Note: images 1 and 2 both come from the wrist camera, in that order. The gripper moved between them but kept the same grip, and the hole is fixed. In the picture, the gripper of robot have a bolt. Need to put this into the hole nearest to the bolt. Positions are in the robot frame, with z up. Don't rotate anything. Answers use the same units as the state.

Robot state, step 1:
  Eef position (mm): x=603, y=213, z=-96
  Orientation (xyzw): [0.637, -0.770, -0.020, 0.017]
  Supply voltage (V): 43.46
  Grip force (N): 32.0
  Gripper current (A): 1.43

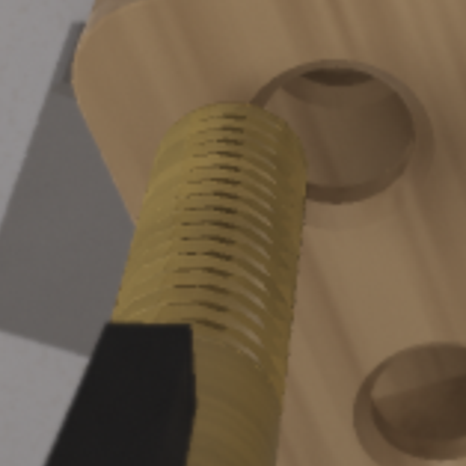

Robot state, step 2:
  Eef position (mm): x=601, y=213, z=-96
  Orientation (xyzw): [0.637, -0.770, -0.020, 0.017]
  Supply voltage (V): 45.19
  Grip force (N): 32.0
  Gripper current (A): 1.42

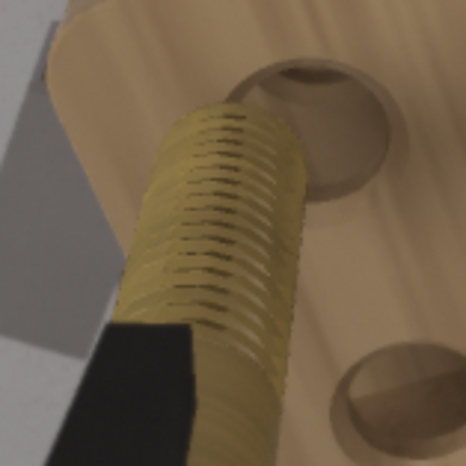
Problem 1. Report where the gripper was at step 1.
x=603, y=213, z=-96
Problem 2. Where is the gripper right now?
x=601, y=213, z=-96
